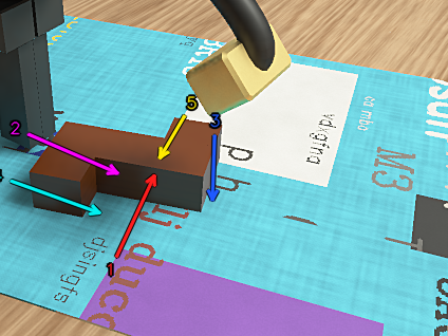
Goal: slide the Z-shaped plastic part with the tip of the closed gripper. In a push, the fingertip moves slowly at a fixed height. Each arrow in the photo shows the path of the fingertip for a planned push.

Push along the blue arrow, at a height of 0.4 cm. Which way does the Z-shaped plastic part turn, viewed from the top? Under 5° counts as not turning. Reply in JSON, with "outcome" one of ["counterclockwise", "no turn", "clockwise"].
{"outcome": "clockwise"}
